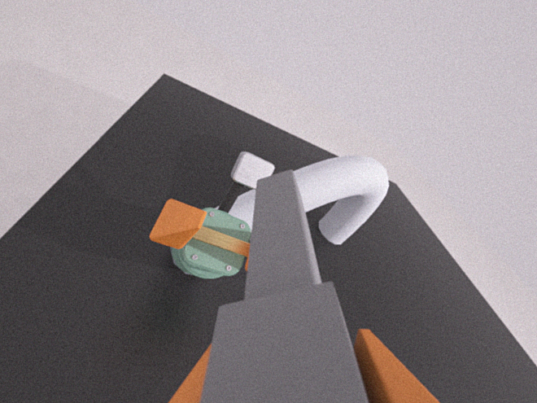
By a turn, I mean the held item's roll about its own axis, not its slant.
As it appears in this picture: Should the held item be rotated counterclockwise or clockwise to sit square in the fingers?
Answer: clockwise
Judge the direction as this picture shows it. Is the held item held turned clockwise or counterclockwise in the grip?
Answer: counterclockwise
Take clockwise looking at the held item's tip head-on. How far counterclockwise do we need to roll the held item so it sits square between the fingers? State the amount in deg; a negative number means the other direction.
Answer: 17
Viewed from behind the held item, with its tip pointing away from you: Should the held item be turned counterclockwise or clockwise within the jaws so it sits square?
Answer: clockwise
